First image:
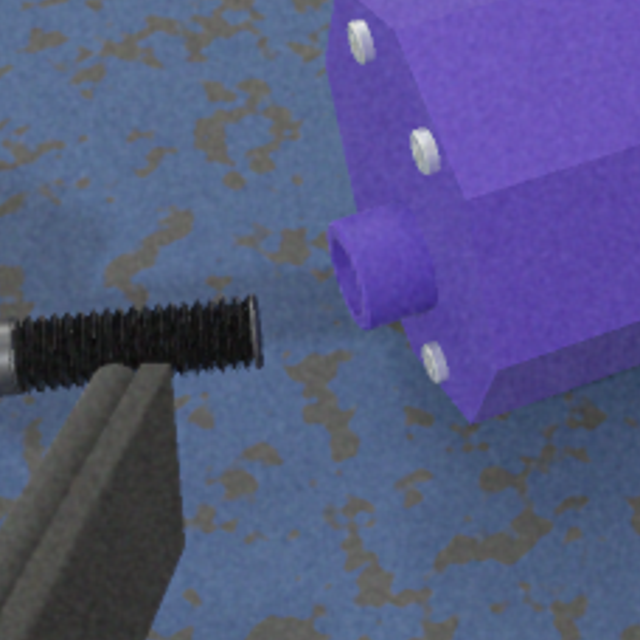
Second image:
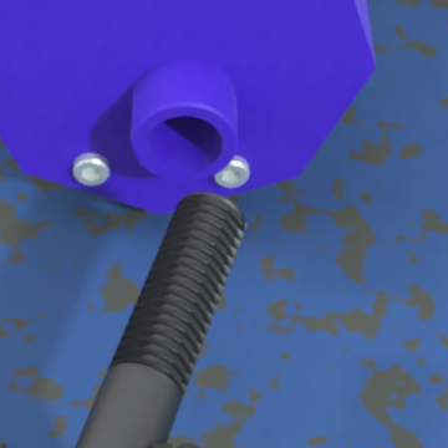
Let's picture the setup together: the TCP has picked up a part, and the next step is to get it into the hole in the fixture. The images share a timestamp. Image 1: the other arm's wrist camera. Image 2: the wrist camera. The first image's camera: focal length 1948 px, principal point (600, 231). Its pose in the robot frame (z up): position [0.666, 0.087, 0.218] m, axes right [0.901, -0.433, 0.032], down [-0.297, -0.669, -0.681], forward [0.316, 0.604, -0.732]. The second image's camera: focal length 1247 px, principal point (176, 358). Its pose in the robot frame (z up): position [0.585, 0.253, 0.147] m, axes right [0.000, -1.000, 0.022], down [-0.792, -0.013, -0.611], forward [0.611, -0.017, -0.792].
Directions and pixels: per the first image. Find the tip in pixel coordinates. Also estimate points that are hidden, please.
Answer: (259, 331)
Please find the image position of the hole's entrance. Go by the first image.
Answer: (346, 277)
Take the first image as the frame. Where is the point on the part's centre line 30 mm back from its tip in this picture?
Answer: (16, 356)
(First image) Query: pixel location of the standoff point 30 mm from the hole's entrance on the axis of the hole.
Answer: (120, 350)
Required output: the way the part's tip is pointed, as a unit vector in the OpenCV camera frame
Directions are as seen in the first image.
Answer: [0.99, -0.10, 0.12]
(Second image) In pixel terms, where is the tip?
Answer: (211, 216)
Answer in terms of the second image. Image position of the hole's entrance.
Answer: (184, 145)
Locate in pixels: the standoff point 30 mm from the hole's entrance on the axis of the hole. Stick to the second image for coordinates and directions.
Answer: (185, 310)
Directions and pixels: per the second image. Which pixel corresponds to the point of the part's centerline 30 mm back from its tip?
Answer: (142, 391)
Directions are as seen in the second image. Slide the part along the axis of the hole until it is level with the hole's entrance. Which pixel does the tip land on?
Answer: (210, 148)
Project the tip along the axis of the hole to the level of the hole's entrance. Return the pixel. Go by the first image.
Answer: (356, 299)
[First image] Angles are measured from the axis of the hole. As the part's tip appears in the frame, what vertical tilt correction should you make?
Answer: Tip tilted up
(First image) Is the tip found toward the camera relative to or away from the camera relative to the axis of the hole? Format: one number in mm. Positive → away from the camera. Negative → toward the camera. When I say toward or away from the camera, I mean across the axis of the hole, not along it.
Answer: -2
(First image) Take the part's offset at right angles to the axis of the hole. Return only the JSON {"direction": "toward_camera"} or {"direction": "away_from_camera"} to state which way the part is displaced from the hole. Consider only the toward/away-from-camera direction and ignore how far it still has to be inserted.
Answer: {"direction": "toward_camera"}
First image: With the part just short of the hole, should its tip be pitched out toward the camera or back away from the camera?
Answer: Back away from the camera
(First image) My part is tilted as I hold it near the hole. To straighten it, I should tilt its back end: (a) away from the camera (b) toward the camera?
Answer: b
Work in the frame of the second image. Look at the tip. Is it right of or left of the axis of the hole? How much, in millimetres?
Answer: Right, 4 mm
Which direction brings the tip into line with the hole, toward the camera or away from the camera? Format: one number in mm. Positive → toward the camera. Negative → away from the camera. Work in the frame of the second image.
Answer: 1
